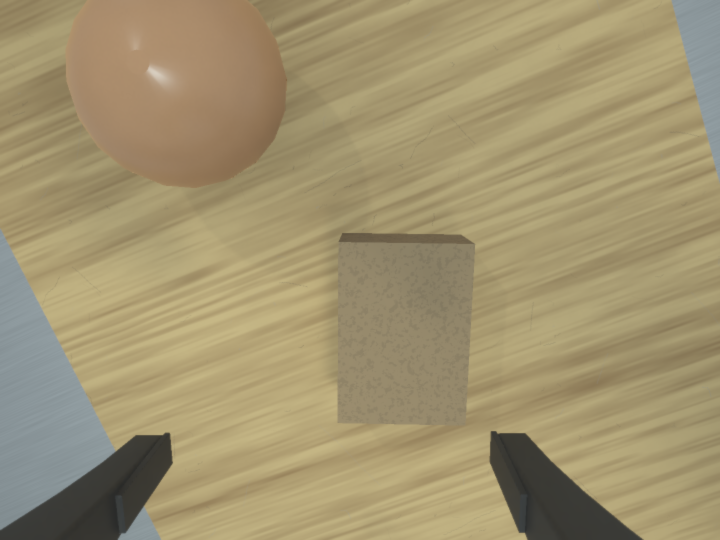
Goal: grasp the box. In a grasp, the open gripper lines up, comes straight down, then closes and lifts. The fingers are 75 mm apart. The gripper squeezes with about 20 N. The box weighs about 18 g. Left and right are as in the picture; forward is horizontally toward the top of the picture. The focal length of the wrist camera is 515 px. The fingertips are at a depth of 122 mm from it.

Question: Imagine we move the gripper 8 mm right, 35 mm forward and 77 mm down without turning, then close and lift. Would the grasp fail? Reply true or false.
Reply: false

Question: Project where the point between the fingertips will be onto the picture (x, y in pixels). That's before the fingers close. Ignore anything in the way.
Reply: [366, 251]

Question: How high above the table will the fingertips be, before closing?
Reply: 4 mm

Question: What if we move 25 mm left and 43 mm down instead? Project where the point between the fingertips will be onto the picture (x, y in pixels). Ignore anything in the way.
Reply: [262, 375]

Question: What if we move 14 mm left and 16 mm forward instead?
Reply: [269, 384]

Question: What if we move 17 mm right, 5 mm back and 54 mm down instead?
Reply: [390, 377]

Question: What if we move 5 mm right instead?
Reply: [352, 447]

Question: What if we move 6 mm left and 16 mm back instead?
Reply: [305, 508]

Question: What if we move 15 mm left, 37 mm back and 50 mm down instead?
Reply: [298, 470]

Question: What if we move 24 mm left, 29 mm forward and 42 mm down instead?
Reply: [259, 288]

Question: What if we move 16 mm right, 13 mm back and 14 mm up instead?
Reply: [399, 535]
